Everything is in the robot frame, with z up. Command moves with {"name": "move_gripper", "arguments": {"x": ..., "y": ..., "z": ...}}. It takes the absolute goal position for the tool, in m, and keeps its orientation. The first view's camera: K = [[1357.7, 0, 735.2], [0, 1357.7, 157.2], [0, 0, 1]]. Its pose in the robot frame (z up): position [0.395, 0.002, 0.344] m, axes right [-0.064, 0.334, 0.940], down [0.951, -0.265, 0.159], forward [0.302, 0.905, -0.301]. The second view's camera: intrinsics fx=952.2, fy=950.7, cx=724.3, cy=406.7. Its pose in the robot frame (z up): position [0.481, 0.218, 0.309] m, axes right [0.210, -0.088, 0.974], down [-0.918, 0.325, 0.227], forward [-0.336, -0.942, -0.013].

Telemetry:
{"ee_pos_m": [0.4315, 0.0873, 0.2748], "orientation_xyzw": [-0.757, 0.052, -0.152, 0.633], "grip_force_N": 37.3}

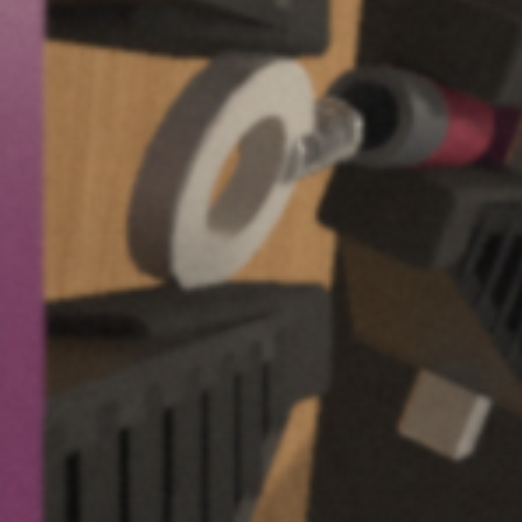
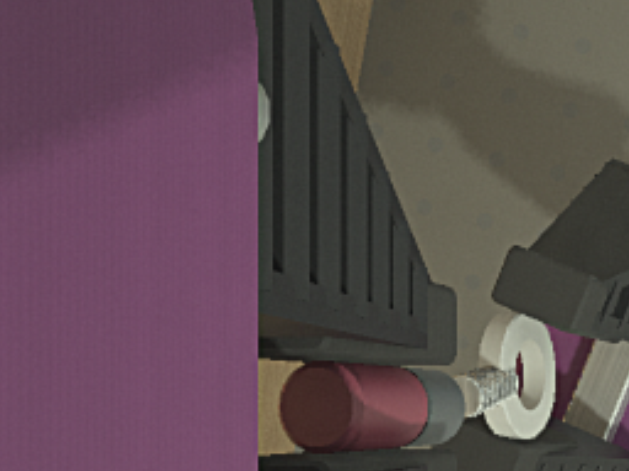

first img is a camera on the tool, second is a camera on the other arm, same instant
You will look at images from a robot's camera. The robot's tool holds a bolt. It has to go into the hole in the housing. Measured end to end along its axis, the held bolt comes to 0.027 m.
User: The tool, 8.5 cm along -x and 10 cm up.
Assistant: {"name": "move_gripper", "arguments": {"x": 0.3465, "y": 0.0873, "z": 0.3748}}
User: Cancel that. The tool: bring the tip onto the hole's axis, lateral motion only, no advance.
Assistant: {"name": "move_gripper", "arguments": {"x": 0.4300, "y": 0.0877, "z": 0.2744}}
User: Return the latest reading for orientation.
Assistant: [-0.757, 0.052, -0.152, 0.633]
